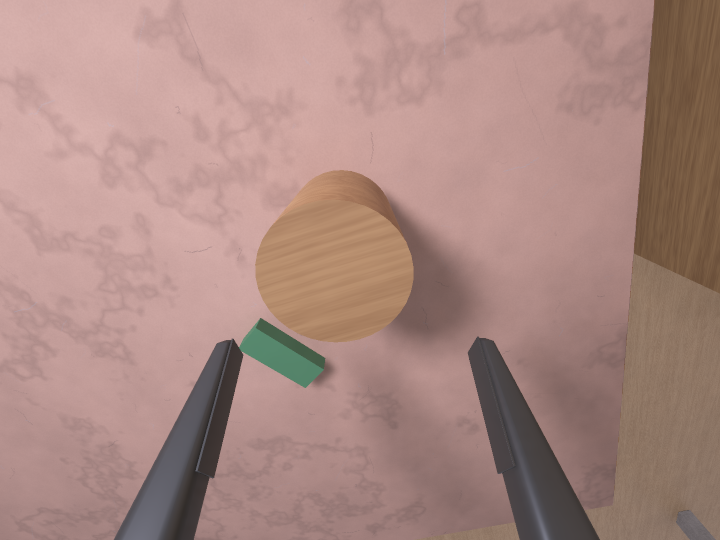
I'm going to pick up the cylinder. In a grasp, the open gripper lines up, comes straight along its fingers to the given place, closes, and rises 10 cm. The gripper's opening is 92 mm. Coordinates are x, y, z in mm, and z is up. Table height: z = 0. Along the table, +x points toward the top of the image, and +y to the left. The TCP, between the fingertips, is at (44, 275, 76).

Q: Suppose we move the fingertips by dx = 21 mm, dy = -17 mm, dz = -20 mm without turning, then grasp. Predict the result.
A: A finger hits the cylinder on the way in.

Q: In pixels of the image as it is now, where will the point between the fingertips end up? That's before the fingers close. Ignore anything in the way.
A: (394, 276)

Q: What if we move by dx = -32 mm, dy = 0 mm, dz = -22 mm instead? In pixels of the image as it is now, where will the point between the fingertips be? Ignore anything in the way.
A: (356, 369)

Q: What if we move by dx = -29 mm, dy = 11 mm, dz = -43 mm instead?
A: (336, 338)
